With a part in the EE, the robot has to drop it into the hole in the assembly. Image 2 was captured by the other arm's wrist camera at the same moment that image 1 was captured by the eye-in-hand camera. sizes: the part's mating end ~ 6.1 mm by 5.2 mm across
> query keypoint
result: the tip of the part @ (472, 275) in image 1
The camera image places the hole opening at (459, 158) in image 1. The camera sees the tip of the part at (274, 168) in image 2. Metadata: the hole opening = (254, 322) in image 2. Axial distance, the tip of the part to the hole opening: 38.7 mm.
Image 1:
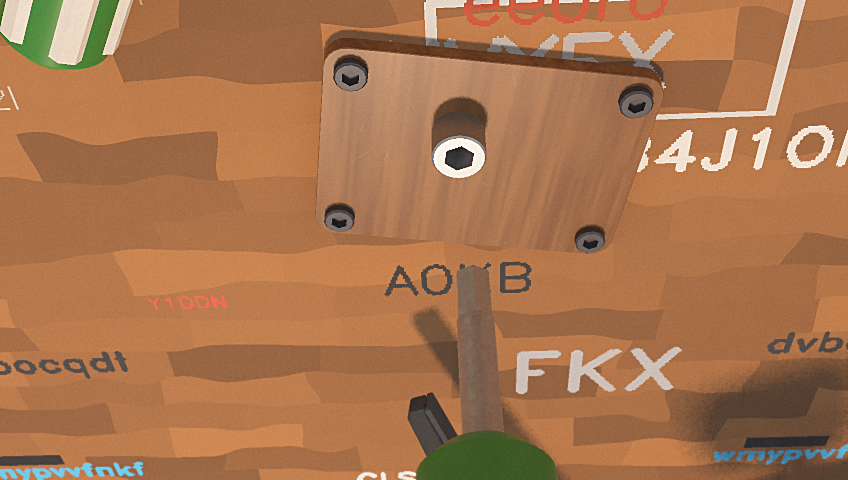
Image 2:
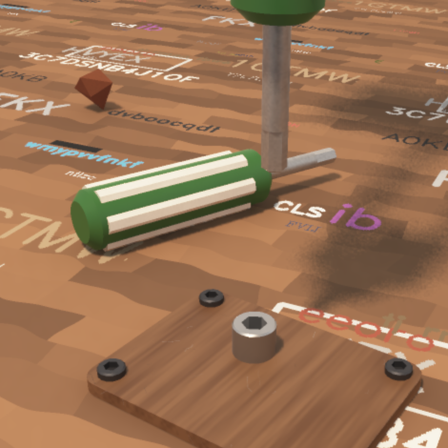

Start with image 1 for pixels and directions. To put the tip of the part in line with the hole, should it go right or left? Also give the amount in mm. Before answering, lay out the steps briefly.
Tip at (472, 275), hole at (459, 158)
Gap along the axis ≈ 38.7 mm
Pushed straight in, it lands at (465, 130)
Its miss has a component of 7.3 px right
Scale that way ≈ 5.08 px/mm
Offset = 7.3 / 5.08 = 1.4 mm
Answer: Left, 1.4 mm
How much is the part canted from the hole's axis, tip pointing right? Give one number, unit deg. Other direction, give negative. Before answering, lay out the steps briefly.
Tip at (472, 275)
30 mm back along its center line: (482, 430)
If it were straight, that would be at (479, 426)
The difference has a component of 3.0 px right
At about 6.92 px/mm, that's 3.0 / 6.92 = 0.4 mm
Its rear end leans asin(0.4 / 30) = 1° that way, so its tip points left
Answer: -1
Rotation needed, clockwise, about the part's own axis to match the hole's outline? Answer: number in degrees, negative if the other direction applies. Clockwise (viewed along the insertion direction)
+7
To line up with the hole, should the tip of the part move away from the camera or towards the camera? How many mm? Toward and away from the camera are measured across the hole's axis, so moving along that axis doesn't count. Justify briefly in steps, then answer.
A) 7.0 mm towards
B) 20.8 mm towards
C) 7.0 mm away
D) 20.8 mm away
Image 1: tip at (472, 275), hole at (459, 158)
Image 2: tip at (274, 168), hole at (254, 322)
Let g be the gap along the axis, d the offset away from image 1's camera, and s the offset to the right in image 1
s ≈ 1.4 mm
In image 1 it looks 19.4 mm out along the axis: 0.64 g + 0.77 d = 19.4
In image 2 it looks 35.4 mm out along the axis: 0.83 g - 0.51 d - 0.23 s = 35.4
Solving: g = 38.7 mm, d = -7.0 mm
Answer: C
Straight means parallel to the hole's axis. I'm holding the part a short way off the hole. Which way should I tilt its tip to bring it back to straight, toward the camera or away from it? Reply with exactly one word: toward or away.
away
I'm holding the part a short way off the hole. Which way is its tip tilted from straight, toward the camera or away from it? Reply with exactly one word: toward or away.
toward
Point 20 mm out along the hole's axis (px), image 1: (462, 228)
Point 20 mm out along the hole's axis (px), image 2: (255, 251)
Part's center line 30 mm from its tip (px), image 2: (276, 38)
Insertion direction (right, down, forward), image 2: [-0.03, 0.89, 0.45]
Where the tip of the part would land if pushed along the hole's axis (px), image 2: (271, 309)
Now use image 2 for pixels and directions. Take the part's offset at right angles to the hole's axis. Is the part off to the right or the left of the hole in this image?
The right
